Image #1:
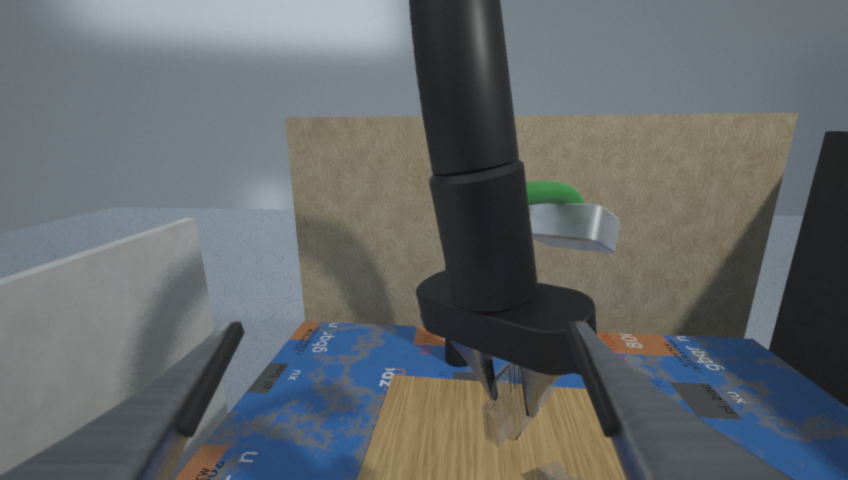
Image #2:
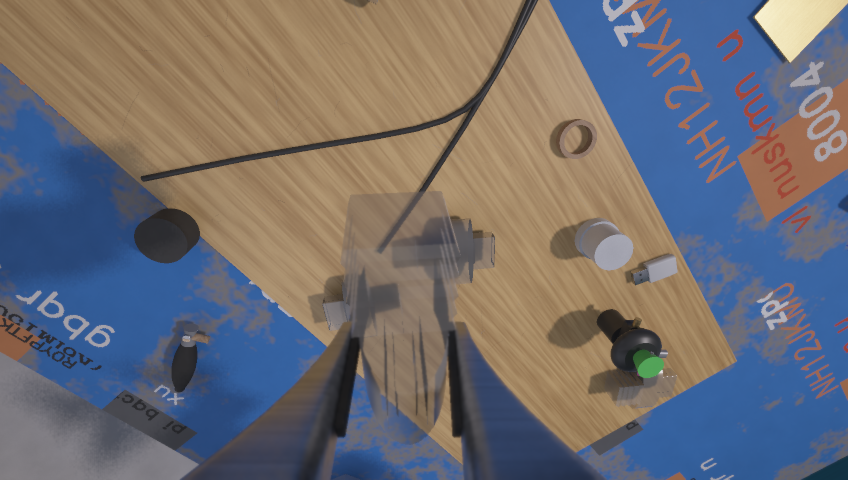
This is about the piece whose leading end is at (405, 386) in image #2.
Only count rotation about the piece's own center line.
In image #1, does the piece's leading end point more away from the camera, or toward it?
toward
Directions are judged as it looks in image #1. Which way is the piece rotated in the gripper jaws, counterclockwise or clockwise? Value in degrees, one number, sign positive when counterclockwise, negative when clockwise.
-5
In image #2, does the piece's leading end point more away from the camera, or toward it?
away
